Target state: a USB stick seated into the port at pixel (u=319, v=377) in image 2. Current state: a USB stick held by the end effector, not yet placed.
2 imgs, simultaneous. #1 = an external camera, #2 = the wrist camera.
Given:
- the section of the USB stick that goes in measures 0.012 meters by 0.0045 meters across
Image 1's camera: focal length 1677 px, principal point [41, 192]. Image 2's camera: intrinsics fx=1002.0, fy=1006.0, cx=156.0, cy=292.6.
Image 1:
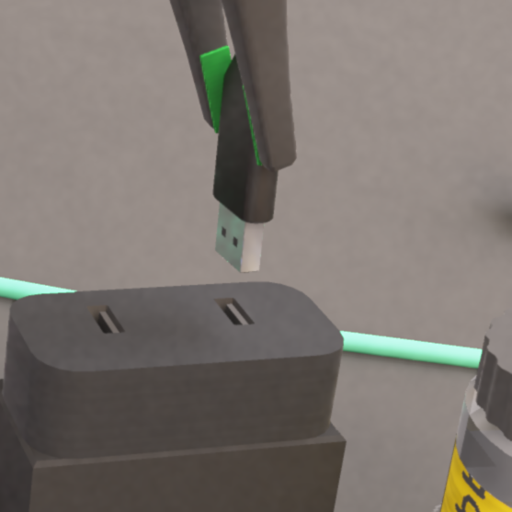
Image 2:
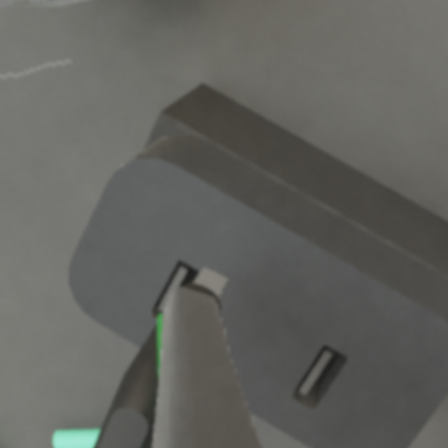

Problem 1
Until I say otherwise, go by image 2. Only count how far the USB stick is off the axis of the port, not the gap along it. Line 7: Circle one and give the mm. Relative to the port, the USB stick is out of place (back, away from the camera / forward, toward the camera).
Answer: Forward, toward the camera, 11.6 mm
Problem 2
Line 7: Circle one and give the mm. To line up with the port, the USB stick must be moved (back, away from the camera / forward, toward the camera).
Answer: Back, away from the camera, 11.6 mm
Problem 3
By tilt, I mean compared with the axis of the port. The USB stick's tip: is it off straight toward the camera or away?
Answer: Toward, by 2°.
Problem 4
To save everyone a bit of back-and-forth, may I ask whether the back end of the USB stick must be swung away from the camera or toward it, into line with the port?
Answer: Toward
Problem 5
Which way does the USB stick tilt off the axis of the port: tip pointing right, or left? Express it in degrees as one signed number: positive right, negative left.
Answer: -1
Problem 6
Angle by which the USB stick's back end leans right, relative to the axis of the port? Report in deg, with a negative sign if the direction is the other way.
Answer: 1
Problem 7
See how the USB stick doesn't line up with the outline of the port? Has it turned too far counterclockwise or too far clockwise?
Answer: counterclockwise
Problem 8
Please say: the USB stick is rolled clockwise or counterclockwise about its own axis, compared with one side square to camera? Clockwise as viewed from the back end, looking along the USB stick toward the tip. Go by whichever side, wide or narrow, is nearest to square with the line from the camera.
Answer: counterclockwise
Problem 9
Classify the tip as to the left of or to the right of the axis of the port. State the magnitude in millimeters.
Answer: 23.0 mm left
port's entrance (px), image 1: [105, 319]
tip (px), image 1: [236, 261]
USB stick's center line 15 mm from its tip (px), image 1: [243, 194]
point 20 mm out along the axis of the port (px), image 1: [115, 233]
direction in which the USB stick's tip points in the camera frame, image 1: [-0.05, 0.93, 0.37]
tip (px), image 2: [202, 303]
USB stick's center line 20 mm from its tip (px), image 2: [169, 359]
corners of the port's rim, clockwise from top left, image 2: [324, 343], [349, 358], [313, 410], [290, 396]
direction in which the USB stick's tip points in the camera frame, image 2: [0.27, -0.39, 0.88]
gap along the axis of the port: 16.8 mm
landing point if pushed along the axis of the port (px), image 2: [224, 268]
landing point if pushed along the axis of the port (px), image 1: [226, 332]
